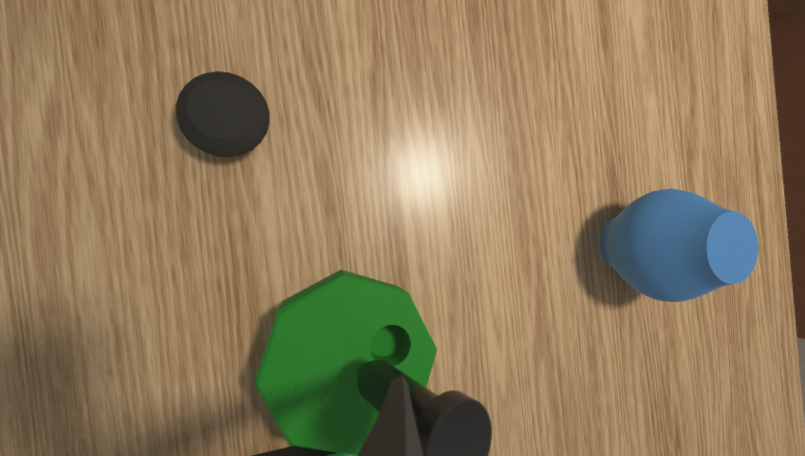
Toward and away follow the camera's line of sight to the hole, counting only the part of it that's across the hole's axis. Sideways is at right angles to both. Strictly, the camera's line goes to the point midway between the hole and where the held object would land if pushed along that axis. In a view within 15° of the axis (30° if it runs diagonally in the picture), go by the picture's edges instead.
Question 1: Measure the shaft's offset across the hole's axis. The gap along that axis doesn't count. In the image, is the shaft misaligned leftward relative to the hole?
Yes
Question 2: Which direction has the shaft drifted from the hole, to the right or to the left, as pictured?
It has drifted to the left.
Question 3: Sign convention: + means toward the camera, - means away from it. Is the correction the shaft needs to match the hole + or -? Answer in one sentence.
The correction is +.
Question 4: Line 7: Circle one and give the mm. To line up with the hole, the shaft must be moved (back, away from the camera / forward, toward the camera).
Forward, toward the camera, 1.3 mm
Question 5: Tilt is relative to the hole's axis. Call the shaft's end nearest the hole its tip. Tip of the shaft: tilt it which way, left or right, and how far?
16° to the right
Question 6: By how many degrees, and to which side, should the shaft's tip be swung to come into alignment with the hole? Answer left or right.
16 degrees, right
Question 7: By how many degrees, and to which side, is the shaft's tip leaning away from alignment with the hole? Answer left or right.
16 degrees, left
